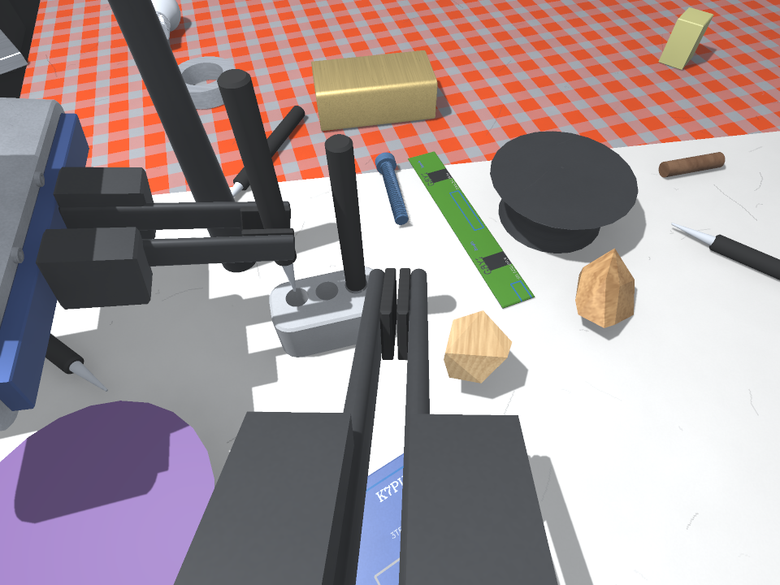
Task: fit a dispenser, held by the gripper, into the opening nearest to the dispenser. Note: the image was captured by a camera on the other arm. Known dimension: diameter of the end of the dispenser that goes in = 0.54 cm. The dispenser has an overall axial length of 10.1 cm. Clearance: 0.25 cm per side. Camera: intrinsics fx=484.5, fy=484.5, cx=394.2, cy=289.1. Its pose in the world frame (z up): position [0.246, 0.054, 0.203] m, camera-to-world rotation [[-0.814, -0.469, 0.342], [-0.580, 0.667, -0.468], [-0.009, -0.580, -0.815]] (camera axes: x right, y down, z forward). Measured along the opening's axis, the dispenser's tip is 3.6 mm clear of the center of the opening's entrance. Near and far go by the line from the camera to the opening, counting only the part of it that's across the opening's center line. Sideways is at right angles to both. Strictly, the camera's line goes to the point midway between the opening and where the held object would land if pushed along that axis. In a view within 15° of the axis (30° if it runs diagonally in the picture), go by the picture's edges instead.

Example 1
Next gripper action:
It's lined up and straight, so guide it straight in.

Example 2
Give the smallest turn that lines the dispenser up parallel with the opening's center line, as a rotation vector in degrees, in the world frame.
[-1, 0, 0]

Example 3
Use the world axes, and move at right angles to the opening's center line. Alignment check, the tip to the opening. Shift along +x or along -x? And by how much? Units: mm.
-x, 1.0 mm

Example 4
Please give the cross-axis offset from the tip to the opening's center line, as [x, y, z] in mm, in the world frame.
[-1.0, 0.7, 0.0]
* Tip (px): [295, 290]
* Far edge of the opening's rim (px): [294, 288]
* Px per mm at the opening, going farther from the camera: 1.8
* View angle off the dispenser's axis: 37°
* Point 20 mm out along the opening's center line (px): [288, 270]
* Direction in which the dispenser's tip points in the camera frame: [0.00, 0.59, 0.81]
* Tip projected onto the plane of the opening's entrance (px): [296, 295]
